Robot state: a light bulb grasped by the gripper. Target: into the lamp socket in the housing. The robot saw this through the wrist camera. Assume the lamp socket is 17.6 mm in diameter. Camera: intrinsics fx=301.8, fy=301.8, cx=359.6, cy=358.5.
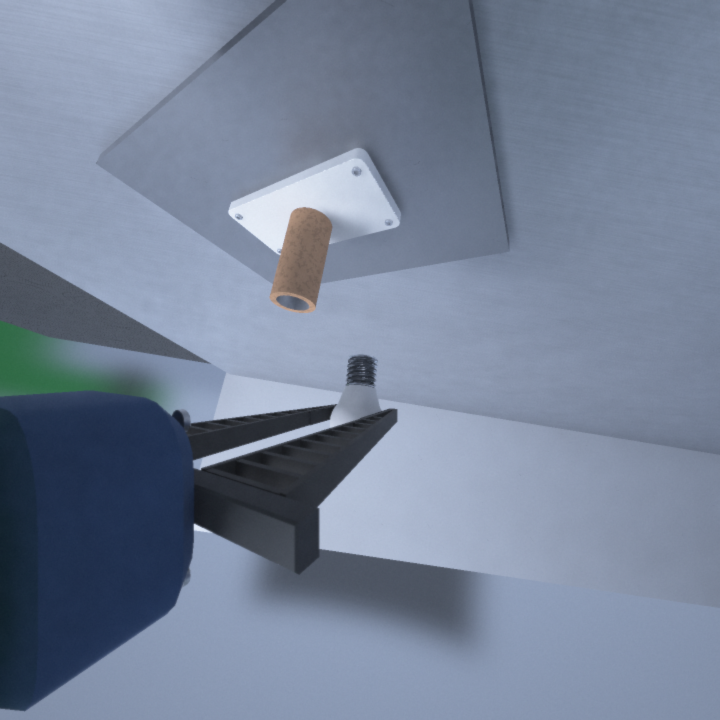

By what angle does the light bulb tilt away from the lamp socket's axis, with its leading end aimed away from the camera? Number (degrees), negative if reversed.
3
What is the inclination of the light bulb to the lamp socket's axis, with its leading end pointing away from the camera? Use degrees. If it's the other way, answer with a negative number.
3
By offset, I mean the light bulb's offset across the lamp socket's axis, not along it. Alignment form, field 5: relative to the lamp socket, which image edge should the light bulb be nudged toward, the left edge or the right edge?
Left edge
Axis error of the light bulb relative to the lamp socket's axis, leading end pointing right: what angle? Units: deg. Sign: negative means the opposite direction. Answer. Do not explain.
-3
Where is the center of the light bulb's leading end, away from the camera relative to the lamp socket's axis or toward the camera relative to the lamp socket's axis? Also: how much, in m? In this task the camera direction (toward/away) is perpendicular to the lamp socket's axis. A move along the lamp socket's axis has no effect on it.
Away, 0.0078 m
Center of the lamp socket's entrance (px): (292, 303)
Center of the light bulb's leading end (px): (363, 358)
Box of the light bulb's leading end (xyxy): [349, 354, 376, 362]
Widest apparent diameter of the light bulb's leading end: 28 px
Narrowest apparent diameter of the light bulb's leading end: 8 px
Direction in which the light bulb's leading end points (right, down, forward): [0.09, -0.95, 0.29]
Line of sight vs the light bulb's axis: 73°
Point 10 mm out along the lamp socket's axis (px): (288, 320)
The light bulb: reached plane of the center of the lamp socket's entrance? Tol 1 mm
No
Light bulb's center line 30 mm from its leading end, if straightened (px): (354, 412)
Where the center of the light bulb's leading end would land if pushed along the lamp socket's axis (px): (368, 324)
